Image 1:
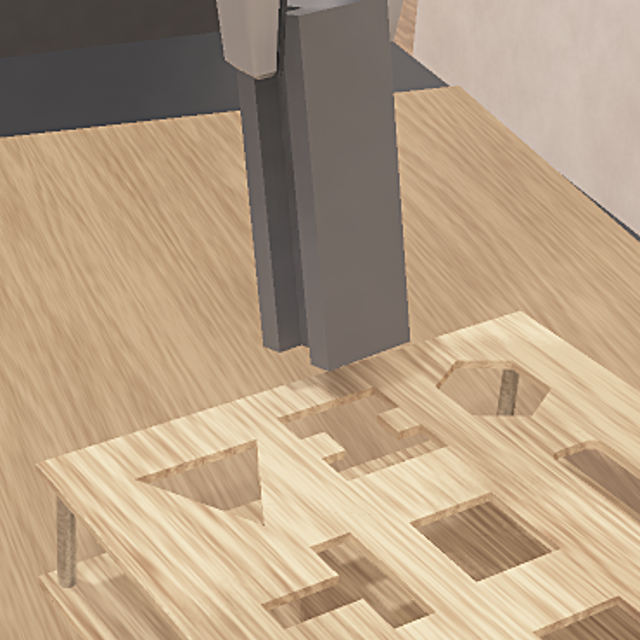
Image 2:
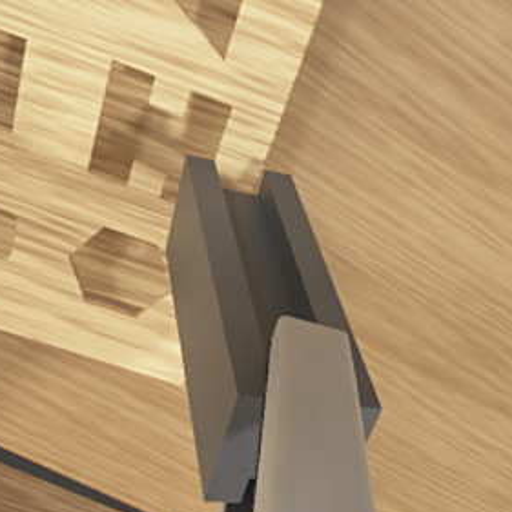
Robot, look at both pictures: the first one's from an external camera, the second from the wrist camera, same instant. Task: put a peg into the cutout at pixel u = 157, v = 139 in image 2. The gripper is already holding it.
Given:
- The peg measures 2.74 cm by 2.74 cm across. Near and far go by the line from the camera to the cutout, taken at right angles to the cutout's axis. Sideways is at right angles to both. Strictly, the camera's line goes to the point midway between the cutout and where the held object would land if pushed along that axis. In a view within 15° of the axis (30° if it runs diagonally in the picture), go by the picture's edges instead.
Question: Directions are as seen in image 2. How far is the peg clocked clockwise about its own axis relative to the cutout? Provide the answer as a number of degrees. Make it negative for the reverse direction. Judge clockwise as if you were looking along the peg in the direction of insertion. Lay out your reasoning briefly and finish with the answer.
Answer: Across its tip, its midline runs from (175, 203) to (276, 221)
Matched to the cutout, that would run from (176, 200) to (275, 224)
So it's rolled about 4° counterclockwise
So: -4
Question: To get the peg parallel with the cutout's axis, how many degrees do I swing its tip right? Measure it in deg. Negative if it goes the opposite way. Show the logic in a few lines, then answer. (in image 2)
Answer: Tip at (227, 212)
50 mm back along its center line: (257, 327)
If it were straight, that would be at (205, 315)
The difference has a component of 53.2 px right
At about 4.58 px/mm, that's 53.2 / 4.58 = 11.6 mm
Its tail end leans asin(11.6 / 50) = 13° that way, so its tip points left
So: +13
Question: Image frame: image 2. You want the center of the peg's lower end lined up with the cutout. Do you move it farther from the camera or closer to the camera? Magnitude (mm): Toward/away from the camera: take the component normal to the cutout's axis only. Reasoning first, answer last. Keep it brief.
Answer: Image 2: tip at (227, 212), cutout at (157, 139)
Image 1: tip at (336, 343), cutout at (361, 431)
Let g be the gap along the axis, d the offset away from image 2's camera, and s the offset to the right in image 2
s ≈ 22.4 mm
In image 2 it looks 8.9 mm out along the axis: 0.4 g + 0.91 d - 0.11 s = 8.9
In image 1 it looks 22.3 mm out along the axis: 0.83 g + 0.36 d + 0.43 s = 22.3
Solving: g = 12.2 mm, d = 7.1 mm
So: 7.1 mm closer
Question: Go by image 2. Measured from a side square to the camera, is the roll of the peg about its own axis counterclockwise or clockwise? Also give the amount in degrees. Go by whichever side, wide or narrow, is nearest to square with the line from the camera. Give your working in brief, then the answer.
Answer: Across its tip, its midline runs from (175, 203) to (276, 221)
Square to the camera, that would run from (176, 225) to (277, 200)
So it's rolled about 27° clockwise
So: 27° clockwise
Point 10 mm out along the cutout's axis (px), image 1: (364, 399)
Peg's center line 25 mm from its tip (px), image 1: (328, 253)
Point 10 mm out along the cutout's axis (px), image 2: (151, 155)
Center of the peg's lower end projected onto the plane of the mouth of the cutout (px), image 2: (231, 192)
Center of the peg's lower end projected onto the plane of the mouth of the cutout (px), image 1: (333, 382)
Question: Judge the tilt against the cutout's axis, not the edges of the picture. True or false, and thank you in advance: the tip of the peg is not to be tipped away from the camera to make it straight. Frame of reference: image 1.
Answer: False
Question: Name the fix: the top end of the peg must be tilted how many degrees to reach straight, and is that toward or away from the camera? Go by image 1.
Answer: 10 degrees toward the camera
